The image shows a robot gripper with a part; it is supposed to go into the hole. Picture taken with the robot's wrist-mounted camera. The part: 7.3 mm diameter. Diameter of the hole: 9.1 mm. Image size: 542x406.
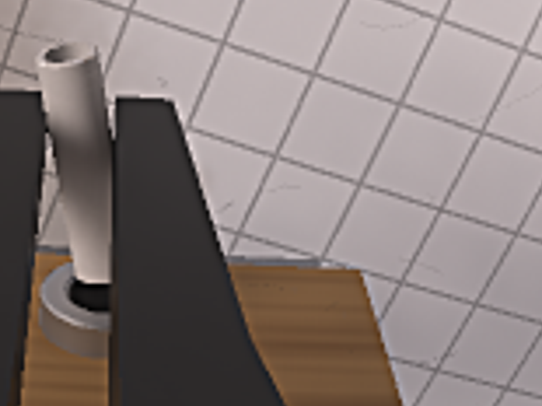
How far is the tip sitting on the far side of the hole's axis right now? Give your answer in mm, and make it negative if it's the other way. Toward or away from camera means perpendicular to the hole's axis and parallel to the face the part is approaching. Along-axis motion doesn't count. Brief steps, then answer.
Tip at (104, 268), hole at (104, 290)
Gap along the axis ≈ 2.3 mm
Pushed straight in, it lands at (103, 283)
Its miss has a component of 6.4 px to the far side
Scale that way ≈ 4.44 px/mm
Offset = 6.4 / 4.44 = 1.4 mm
=> 1.4
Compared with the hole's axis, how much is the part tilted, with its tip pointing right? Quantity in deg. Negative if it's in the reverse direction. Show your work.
Tip at (104, 268)
20 mm back along its center line: (78, 123)
If it were straight, that would be at (115, 124)
The difference has a component of 36.4 px left
At about 8.57 px/mm, that's 36.4 / 8.57 = 4.2 mm
Its tail end leans asin(4.2 / 20) = 12° that way, so its tip points right
=> 12
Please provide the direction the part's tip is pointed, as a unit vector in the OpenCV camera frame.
[0.15, 0.93, 0.33]
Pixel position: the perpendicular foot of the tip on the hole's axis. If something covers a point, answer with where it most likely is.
(106, 274)
